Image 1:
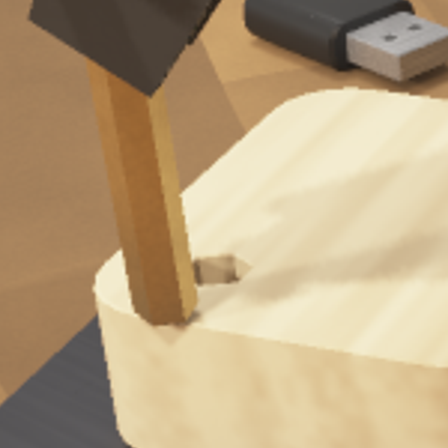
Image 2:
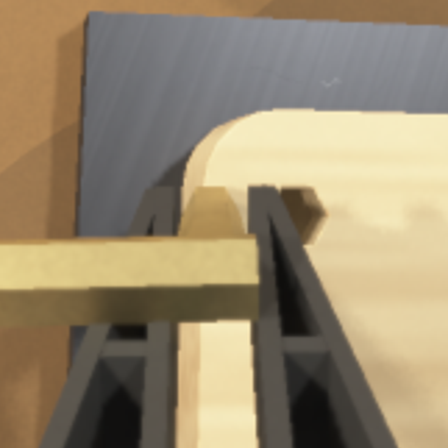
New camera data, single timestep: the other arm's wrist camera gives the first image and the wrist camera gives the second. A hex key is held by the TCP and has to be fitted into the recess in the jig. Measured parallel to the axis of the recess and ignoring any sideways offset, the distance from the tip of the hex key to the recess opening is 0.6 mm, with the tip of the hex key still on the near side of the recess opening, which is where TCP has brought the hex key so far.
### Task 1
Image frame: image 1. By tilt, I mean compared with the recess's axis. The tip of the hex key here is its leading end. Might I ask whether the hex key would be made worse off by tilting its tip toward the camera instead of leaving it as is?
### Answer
No
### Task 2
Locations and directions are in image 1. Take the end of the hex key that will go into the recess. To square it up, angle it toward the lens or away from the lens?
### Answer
Toward the lens
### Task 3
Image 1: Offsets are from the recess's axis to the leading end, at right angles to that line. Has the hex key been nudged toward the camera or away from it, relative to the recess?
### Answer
Toward it
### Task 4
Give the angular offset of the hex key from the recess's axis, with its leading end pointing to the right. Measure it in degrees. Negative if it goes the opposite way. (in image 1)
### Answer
1
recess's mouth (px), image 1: [217, 268]
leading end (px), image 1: [166, 309]
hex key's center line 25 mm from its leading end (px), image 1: [131, 111]
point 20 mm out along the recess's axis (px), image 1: [193, 98]
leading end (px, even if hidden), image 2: [211, 212]
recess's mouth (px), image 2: [298, 216]
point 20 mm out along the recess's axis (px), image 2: [340, 219]
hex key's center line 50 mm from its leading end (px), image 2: [212, 271]
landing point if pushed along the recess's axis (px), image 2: [210, 212]
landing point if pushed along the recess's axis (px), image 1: [167, 314]
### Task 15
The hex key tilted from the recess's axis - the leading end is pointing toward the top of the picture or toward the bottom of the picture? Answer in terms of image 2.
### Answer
up
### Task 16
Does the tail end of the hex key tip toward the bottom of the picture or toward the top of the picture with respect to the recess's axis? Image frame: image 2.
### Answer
down
